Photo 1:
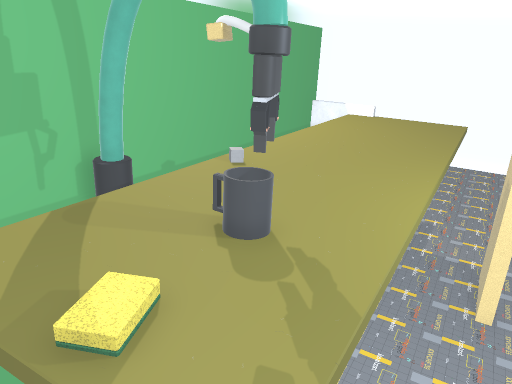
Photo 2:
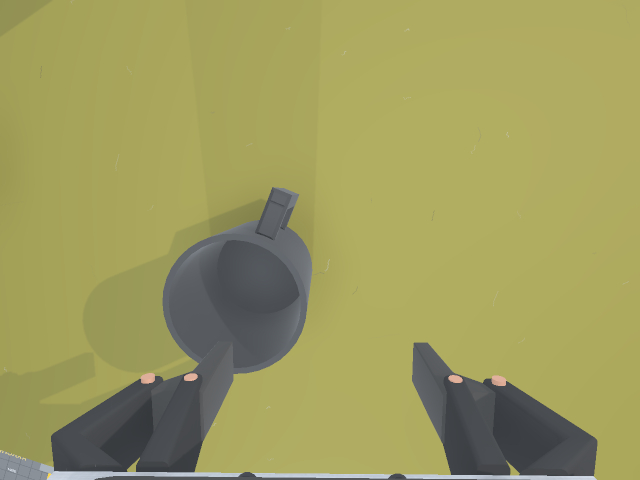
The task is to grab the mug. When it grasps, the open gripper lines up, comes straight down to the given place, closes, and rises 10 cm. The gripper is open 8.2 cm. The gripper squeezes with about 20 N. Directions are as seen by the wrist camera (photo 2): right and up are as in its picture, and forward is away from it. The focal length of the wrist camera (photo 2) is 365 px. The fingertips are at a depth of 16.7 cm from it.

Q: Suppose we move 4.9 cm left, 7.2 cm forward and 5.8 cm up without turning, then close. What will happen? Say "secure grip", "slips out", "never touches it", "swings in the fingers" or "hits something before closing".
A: secure grip

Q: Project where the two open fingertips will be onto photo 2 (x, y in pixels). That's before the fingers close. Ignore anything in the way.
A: (185, 235) and (310, 235)
